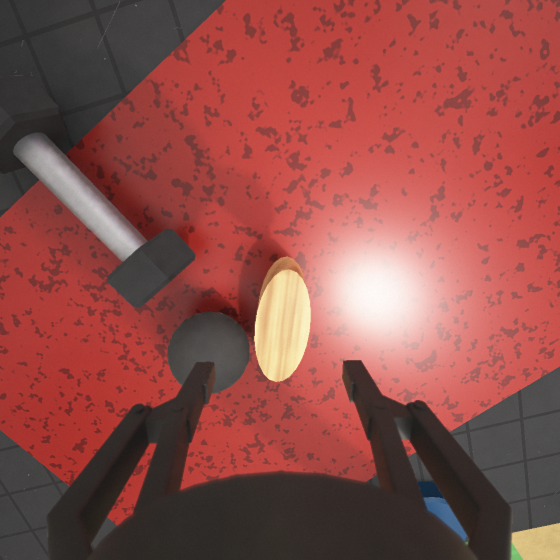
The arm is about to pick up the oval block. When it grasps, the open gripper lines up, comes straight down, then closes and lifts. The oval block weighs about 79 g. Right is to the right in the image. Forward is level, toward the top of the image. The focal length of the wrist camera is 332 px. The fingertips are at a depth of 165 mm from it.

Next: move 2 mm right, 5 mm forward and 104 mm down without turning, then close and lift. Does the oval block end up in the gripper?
Yes.

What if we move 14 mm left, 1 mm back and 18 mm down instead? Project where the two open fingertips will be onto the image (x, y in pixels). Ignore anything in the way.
(195, 355) and (310, 354)

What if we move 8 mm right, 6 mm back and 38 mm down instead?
(239, 346) and (342, 345)

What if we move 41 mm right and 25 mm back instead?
(297, 412) and (418, 411)

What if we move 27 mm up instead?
(203, 405) and (354, 404)
